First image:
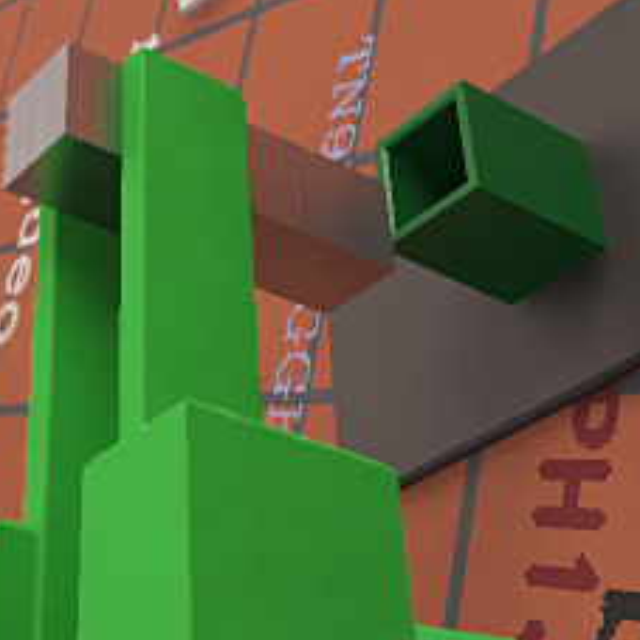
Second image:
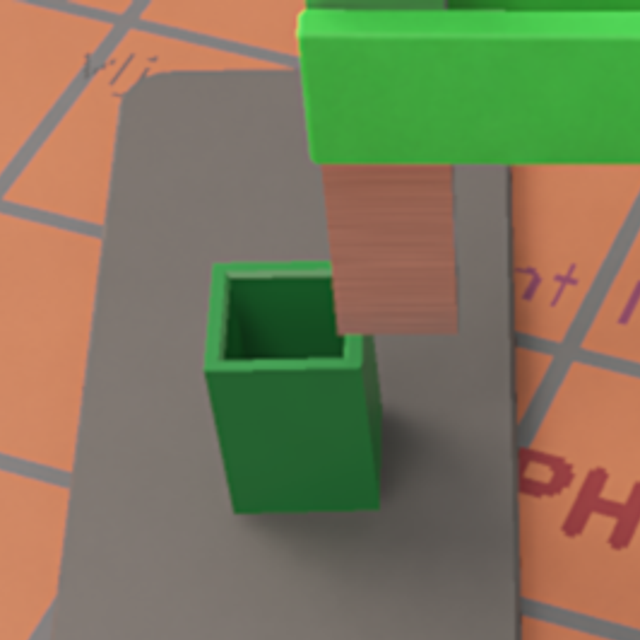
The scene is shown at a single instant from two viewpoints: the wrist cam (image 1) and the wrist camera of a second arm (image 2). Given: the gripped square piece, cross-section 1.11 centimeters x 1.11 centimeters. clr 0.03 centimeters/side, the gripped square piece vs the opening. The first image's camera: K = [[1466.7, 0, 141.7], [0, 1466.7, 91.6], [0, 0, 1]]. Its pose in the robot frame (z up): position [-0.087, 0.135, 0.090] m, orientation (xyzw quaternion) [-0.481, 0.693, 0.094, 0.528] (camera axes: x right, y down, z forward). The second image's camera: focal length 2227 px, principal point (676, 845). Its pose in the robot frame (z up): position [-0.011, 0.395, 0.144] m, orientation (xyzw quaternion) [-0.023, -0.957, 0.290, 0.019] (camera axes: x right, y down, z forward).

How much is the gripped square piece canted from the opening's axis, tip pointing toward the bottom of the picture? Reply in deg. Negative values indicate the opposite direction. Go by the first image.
-1

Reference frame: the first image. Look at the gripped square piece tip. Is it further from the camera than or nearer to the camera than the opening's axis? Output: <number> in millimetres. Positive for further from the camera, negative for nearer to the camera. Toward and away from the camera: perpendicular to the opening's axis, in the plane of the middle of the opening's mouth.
-4.8

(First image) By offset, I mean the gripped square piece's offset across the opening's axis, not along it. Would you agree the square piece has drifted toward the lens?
Yes

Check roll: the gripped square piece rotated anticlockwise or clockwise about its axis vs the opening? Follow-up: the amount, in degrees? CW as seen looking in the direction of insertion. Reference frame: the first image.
0 degrees

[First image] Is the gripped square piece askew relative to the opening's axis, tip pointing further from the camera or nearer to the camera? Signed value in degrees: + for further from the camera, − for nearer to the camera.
1

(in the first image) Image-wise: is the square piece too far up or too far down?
Too far down
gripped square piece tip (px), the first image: (355, 249)
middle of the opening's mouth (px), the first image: (422, 164)
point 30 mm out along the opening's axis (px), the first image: (211, 62)
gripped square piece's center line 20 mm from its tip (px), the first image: (208, 188)
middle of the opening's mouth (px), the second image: (285, 314)
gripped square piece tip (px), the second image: (399, 293)
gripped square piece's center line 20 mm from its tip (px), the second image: (386, 117)
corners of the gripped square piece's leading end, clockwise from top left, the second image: (341, 253), (457, 253), (457, 334), (338, 334)
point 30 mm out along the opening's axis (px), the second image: (243, 54)
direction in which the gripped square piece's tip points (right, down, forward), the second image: [-0.05, 0.56, 0.82]
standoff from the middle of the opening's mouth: 6.9 mm
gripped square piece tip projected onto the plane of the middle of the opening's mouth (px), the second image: (404, 347)
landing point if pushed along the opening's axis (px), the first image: (402, 269)

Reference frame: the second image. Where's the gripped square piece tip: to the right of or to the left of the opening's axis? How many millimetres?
11.0 mm right

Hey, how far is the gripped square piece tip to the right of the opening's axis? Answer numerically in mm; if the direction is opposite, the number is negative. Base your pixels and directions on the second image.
11.0
